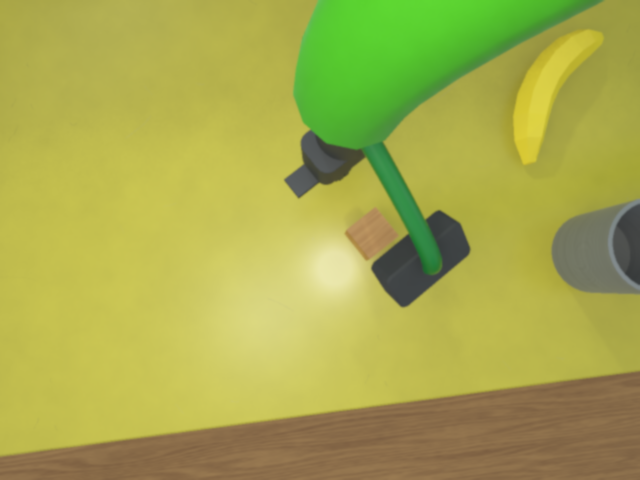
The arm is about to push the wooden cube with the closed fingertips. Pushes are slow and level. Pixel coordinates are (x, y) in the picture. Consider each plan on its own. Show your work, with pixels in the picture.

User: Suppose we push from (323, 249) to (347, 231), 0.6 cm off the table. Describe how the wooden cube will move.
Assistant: Center of mass: (370, 234)
Looking along the push, its line passes 1.7 cm left of the center of mass.
Pushing on the left turns it clockwise.
Answer: It slides, and turns clockwise by about 20° (seen from above).

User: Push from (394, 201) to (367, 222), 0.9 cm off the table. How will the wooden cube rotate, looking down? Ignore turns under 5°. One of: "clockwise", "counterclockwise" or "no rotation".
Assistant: Center of mass: (370, 234)
Looking along the push, its line passes 1.1 cm right of the center of mass.
Pushing on the right turns it counterclockwise.
Answer: counterclockwise

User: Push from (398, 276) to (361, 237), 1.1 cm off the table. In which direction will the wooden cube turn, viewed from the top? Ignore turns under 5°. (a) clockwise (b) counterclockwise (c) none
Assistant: Center of mass: (370, 234)
Looking along the push, its line passes 0.7 cm left of the center of mass.
Pushing on the left turns it clockwise.
Answer: a

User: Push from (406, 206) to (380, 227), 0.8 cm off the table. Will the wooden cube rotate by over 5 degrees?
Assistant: Center of mass: (370, 234)
The line of the push goes through the center of mass.
That leaves almost no lever to turn it.
Answer: No.

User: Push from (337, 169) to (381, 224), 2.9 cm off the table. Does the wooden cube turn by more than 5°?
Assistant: Center of mass: (370, 234)
Looking along the push, its line passes 1.2 cm left of the center of mass.
Pushing on the left turns it clockwise.
Answer: Yes.

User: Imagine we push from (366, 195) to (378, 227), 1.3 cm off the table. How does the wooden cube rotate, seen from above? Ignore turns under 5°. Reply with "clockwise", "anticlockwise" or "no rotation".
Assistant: Center of mass: (370, 234)
Looking along the push, its line passes 1.0 cm left of the center of mass.
Pushing on the left turns it clockwise.
Answer: clockwise
